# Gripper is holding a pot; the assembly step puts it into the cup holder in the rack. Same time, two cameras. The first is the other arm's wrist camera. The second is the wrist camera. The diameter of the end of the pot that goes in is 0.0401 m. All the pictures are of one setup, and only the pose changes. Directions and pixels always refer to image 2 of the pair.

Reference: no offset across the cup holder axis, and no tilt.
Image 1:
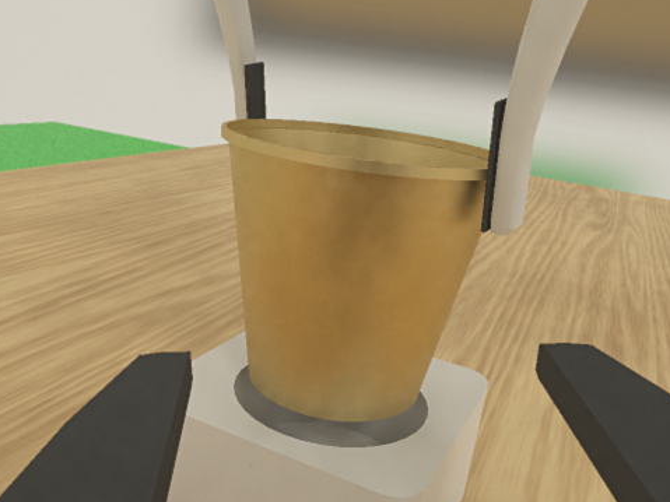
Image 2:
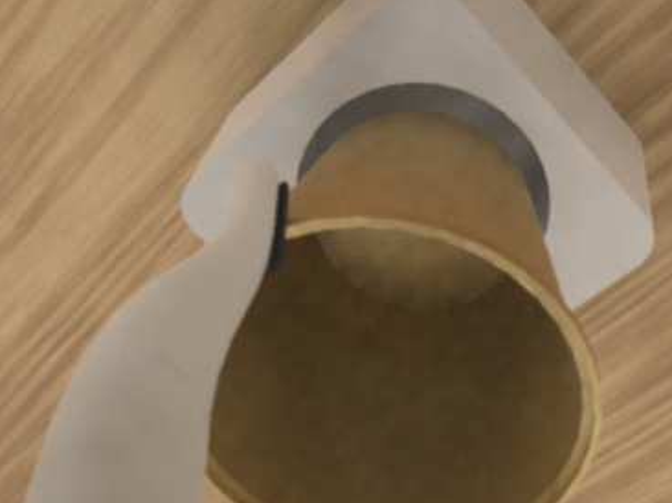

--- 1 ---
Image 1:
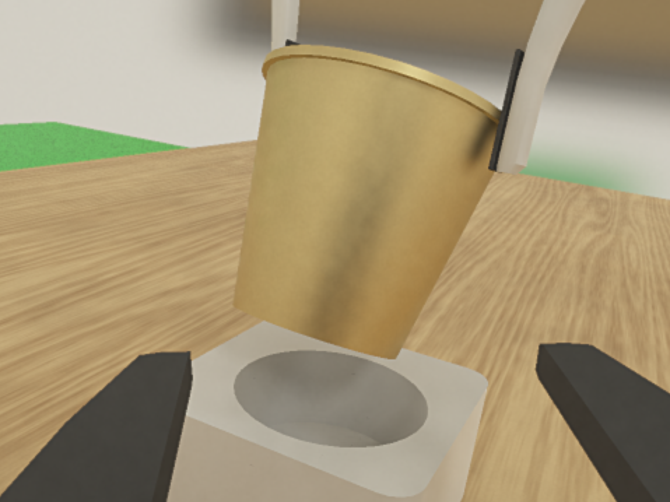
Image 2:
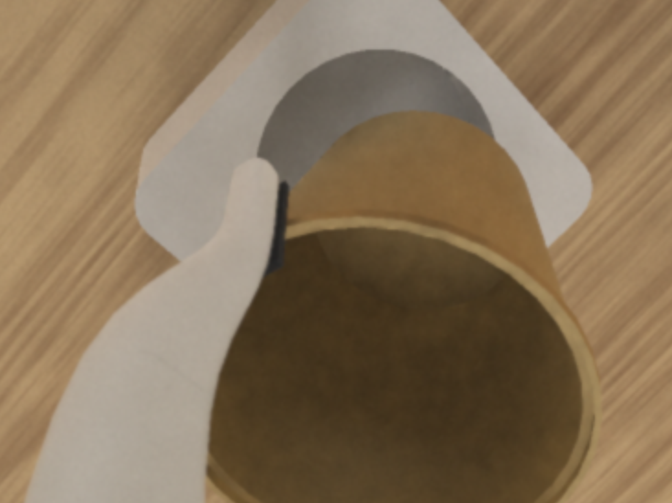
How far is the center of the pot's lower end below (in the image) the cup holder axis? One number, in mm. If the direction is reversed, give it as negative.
3.8
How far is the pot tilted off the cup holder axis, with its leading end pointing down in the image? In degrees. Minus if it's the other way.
-13
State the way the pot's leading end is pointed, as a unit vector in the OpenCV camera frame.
[0.10, -0.63, 0.77]
